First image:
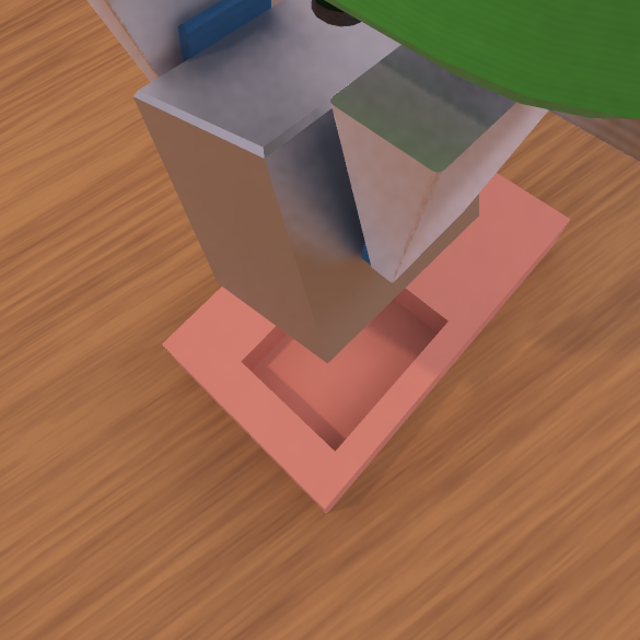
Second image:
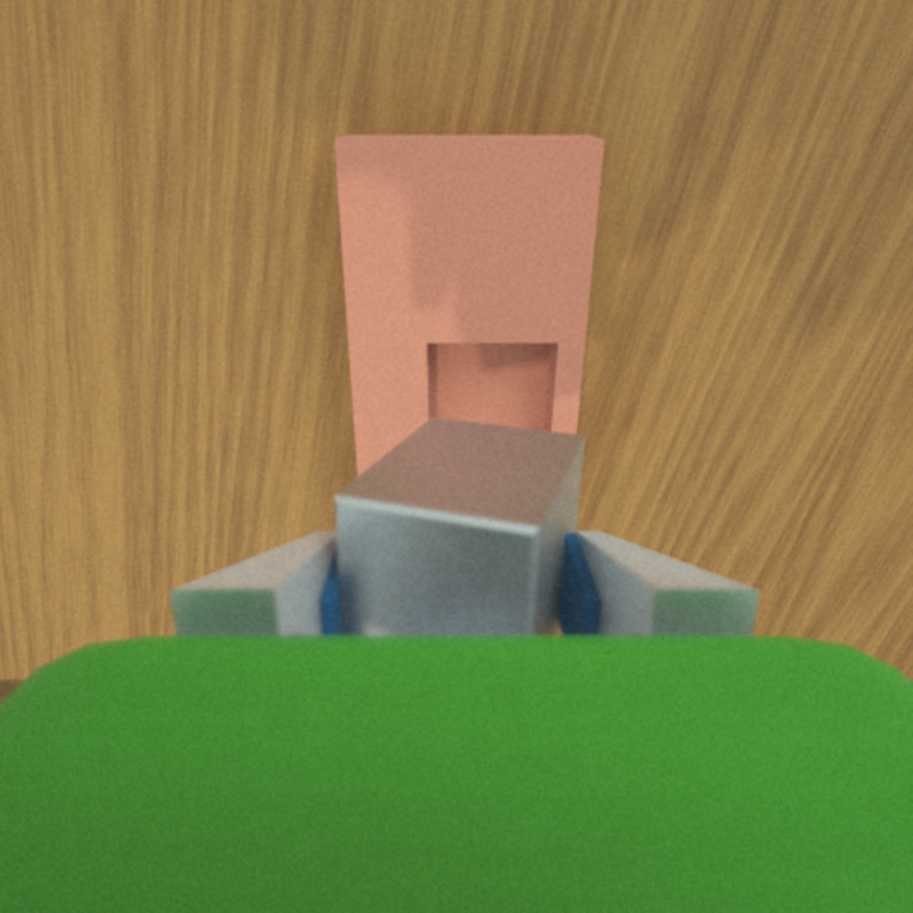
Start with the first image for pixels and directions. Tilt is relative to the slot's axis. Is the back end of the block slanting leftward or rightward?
It slants leftward.

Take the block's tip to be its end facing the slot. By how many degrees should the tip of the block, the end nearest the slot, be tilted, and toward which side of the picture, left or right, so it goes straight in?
9° to the left

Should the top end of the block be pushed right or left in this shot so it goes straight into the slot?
Right.

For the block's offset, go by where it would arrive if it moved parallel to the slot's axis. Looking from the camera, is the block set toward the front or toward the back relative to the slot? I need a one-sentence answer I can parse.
It is set toward the back.

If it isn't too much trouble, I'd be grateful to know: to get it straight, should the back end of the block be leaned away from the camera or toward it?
Toward

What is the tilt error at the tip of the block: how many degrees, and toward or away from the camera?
18° toward the camera

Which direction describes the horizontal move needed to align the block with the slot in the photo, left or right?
Left

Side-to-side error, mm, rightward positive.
0.7 mm
